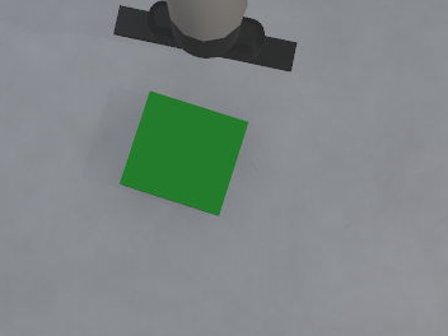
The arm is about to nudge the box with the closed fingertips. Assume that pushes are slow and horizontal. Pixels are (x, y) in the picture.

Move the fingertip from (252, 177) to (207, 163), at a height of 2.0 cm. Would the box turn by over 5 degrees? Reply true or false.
false
